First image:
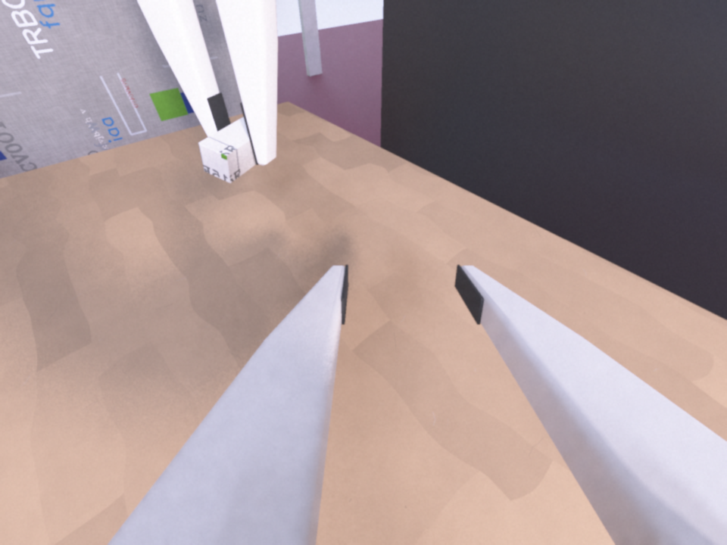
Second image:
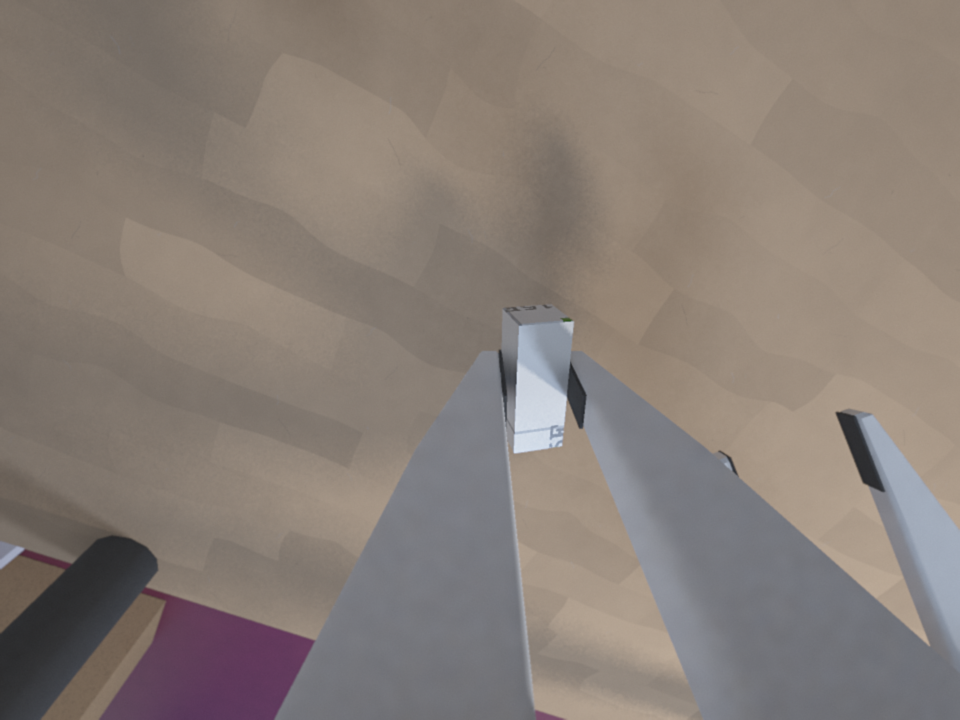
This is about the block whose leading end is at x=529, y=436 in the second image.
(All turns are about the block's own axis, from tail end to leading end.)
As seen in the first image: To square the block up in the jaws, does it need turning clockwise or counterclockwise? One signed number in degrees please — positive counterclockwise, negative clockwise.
14

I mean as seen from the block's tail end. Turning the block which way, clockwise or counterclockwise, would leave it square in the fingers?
Clockwise
